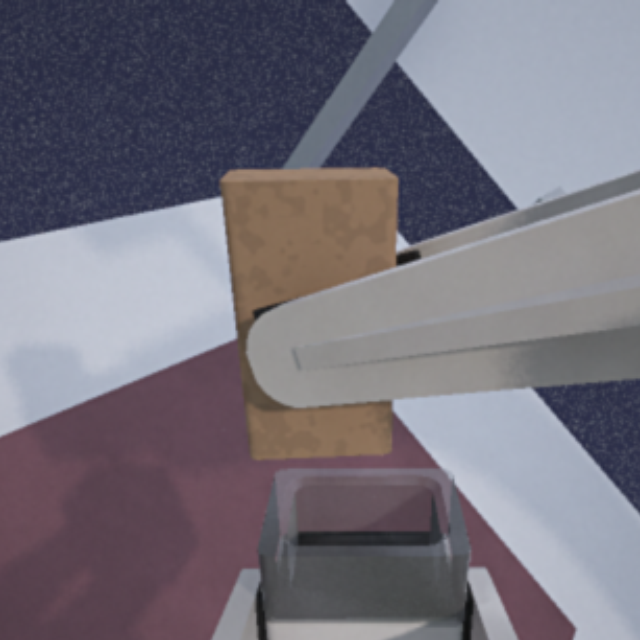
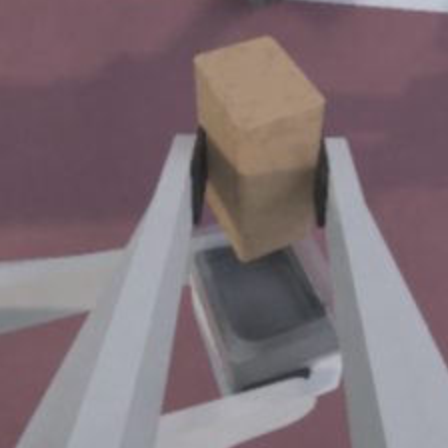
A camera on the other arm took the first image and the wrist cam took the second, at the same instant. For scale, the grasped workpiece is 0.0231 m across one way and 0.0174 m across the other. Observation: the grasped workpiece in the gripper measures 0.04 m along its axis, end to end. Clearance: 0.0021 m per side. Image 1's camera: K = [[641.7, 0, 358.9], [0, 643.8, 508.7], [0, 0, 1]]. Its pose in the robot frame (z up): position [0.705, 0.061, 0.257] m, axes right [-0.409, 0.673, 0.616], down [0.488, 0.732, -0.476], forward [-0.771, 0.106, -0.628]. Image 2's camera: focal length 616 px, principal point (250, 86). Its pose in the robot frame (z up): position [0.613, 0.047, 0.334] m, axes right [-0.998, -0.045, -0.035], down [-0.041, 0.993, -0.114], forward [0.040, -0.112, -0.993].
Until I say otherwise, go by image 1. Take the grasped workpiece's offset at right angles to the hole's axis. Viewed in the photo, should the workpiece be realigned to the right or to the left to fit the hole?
Right
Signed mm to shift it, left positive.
-7.5 mm
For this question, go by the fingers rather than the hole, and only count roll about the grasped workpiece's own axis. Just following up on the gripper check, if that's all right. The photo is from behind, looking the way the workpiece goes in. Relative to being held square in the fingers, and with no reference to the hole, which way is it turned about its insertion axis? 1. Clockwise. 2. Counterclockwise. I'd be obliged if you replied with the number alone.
2
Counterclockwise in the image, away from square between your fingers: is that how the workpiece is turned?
Yes
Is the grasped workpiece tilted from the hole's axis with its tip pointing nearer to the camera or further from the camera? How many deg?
0°
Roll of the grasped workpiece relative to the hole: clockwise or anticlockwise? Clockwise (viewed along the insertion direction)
anticlockwise
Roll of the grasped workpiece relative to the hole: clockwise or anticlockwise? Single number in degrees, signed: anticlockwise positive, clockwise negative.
5
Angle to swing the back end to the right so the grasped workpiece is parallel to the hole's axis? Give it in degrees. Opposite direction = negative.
0
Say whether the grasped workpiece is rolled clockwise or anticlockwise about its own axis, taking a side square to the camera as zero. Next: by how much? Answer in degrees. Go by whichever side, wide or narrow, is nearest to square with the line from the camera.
anticlockwise, 1°
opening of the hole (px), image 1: (363, 507)
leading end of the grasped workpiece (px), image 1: (320, 433)
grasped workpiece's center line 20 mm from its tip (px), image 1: (315, 316)
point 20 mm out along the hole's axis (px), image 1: (363, 406)
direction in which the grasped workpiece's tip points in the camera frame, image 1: [0.01, 0.85, 0.53]
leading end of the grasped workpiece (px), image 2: (254, 210)
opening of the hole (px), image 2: (265, 273)
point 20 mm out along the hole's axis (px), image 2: (267, 222)
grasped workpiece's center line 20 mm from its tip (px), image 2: (255, 150)
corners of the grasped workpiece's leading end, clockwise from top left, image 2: (201, 187), (266, 164), (312, 235), (241, 264)
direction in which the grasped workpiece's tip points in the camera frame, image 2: [-0.01, 0.76, 0.65]
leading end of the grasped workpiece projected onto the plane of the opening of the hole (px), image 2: (254, 248)
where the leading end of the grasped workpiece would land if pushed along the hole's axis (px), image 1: (323, 508)
